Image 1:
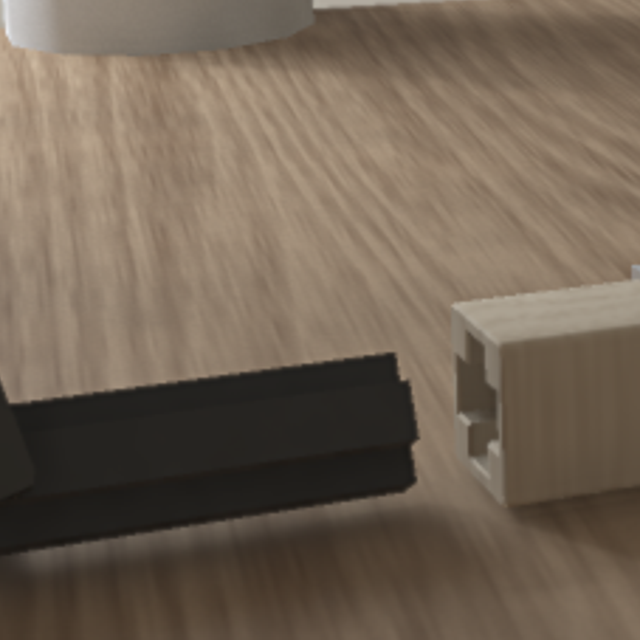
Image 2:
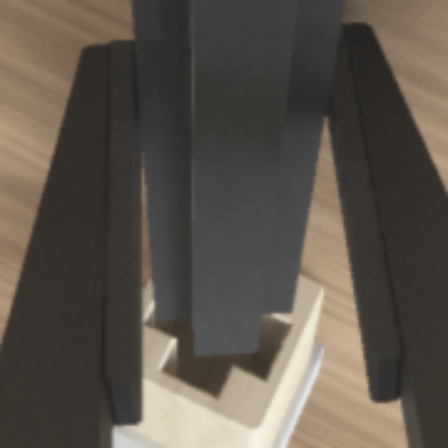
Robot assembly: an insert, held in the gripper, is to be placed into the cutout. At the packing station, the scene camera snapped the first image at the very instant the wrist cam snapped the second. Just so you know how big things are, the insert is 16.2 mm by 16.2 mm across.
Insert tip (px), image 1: (399, 422)
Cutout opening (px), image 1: (476, 403)
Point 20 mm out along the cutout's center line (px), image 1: (319, 426)
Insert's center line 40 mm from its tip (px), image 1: (69, 470)
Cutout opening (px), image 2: (217, 322)
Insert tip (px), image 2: (222, 287)
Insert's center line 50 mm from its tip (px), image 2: (230, 84)
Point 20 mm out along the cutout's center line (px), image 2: (219, 262)
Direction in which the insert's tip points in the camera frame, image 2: [-0.03, 0.56, 0.83]
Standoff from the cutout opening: 10.0 mm
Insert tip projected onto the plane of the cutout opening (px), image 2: (221, 315)
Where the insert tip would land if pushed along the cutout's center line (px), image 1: (476, 411)

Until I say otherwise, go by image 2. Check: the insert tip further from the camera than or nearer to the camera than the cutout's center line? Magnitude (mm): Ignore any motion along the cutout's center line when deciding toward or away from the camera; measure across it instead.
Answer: Further, 0.9 mm

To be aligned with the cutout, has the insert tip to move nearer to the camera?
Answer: Yes

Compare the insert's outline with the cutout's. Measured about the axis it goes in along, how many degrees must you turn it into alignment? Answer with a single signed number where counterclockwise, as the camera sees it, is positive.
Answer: -29 degrees

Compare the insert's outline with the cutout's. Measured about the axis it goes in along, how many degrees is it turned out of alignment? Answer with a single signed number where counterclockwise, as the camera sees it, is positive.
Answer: +29 degrees

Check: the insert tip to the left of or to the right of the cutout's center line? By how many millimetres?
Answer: Right, 0.4 mm

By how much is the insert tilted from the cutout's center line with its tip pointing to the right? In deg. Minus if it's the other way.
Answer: 0
